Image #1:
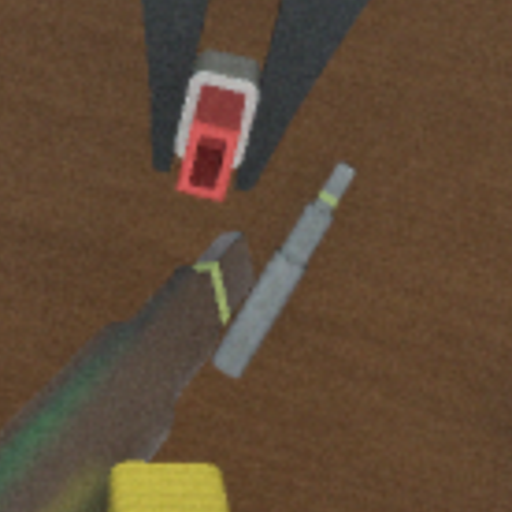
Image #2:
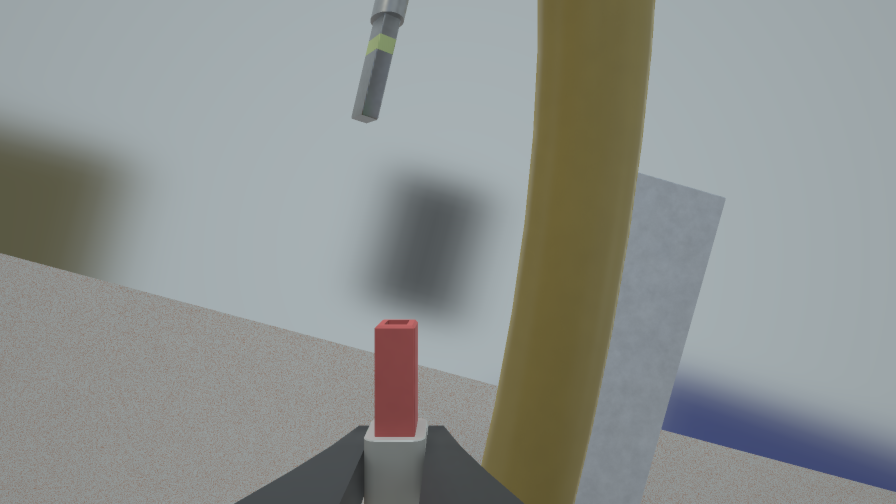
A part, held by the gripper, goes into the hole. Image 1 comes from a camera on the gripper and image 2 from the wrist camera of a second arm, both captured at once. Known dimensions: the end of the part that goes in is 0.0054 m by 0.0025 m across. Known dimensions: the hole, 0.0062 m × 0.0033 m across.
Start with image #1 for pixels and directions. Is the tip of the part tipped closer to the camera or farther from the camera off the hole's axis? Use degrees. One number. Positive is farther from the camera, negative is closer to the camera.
2
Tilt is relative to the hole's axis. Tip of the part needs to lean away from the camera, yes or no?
No
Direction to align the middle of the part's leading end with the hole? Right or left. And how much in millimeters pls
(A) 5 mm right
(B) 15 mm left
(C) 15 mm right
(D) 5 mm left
D
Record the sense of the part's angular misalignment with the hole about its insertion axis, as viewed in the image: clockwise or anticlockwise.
anticlockwise
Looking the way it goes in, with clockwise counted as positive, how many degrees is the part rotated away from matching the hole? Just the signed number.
-27
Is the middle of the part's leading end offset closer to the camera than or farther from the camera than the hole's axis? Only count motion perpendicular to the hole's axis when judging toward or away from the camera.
Closer
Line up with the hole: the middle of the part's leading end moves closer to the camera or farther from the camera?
Farther
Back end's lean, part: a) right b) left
b
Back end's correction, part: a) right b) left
a
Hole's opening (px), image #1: [207, 162]
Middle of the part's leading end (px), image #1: [238, 258]
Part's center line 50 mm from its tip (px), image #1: [43, 490]
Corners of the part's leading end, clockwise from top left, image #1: [220, 233], [245, 229], [256, 283], [231, 286]
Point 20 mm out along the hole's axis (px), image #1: [194, 225]
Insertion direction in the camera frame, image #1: [0.16, -0.51, 0.84]
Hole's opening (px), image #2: [397, 322]
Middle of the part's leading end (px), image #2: [364, 119]
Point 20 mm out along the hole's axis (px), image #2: [397, 188]
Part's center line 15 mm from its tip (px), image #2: [387, 19]
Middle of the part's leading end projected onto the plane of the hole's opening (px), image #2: [363, 323]
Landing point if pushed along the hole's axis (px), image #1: [251, 158]
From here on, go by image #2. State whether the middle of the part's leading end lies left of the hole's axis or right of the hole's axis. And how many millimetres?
Left, 5 mm
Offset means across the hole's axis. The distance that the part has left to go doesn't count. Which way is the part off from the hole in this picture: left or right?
left
